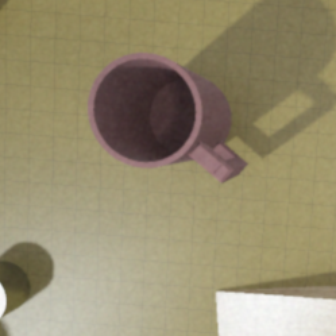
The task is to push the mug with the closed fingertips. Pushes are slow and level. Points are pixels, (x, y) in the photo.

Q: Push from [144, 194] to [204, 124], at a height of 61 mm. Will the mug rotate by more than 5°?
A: Yes
